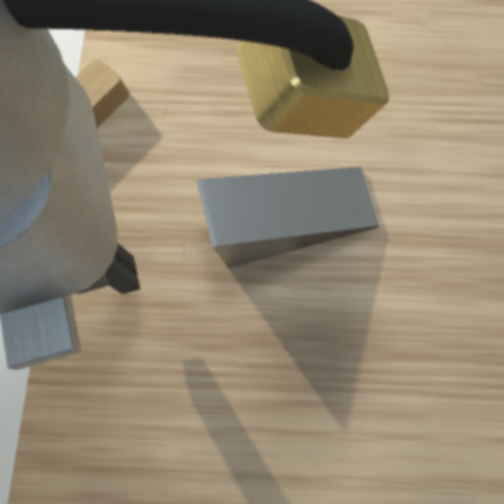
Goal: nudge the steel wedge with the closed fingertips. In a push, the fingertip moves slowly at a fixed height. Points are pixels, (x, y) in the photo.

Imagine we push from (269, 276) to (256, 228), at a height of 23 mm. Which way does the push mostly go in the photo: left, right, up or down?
up

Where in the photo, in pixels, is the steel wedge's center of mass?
(271, 215)

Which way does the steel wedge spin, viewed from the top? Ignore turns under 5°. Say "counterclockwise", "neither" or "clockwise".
clockwise
